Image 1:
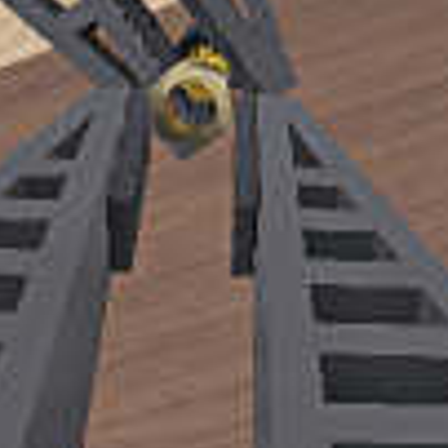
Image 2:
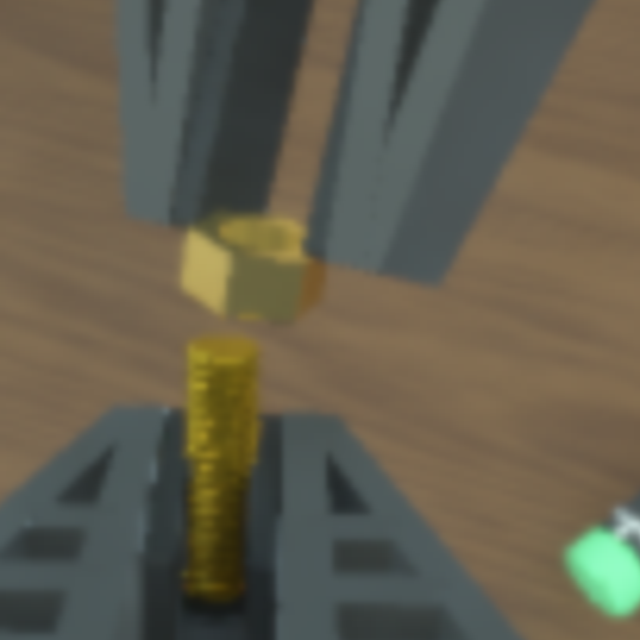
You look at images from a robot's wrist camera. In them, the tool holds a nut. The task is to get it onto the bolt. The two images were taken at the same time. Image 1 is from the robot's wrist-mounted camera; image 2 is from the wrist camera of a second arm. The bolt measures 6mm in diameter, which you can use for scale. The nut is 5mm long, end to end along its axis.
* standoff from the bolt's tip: 3.5 mm
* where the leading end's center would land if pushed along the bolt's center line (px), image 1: x=198, y=97
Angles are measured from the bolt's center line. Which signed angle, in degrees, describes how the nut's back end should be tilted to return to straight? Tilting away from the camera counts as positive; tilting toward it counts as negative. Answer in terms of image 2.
+5°
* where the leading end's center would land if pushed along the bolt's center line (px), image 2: x=250, y=340
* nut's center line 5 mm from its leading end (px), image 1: x=190, y=106
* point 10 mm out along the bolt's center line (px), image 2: x=225, y=219
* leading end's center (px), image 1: x=198, y=101
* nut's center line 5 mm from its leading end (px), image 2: x=260, y=236
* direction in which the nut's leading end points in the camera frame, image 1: [0.12, -0.11, 0.99]
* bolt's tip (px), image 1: x=205, y=79
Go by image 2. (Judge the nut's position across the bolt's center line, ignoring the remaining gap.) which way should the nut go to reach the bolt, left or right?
left
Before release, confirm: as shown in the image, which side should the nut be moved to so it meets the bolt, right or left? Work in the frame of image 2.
Left
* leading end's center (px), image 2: x=251, y=297
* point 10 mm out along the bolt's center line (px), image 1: x=203, y=88
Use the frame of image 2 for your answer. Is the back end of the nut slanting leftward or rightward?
It slants rightward.
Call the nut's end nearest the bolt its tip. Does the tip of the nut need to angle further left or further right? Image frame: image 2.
Further right
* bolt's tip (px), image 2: x=223, y=345
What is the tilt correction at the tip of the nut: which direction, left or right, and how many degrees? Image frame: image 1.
Left, 8°
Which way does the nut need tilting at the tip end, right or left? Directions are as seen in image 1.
Left
